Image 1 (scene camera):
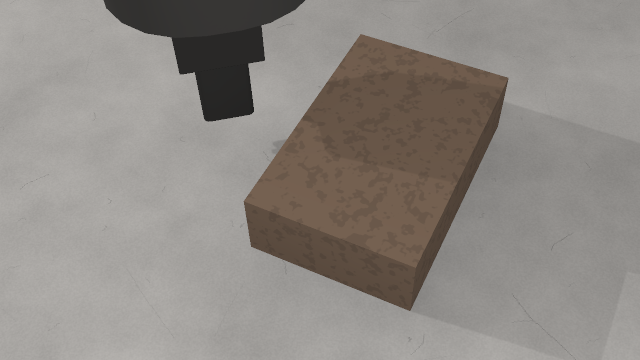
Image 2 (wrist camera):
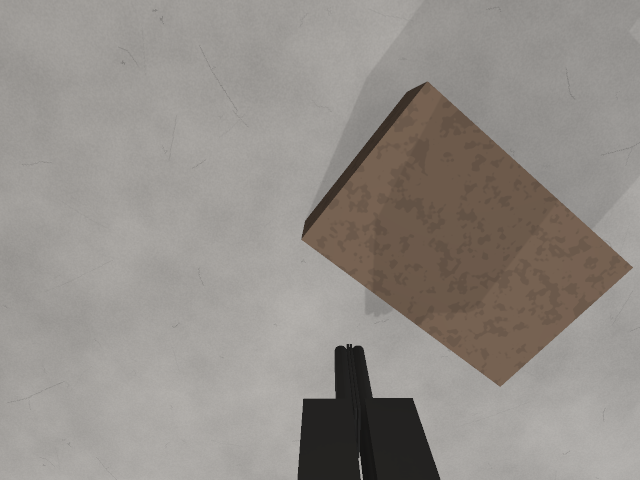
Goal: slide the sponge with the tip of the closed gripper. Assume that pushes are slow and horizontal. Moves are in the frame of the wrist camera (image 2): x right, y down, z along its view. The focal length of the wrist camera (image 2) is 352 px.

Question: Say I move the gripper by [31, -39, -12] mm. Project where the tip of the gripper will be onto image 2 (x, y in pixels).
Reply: [429, 276]

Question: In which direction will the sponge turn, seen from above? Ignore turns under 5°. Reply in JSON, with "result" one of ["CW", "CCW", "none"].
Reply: {"result": "none"}
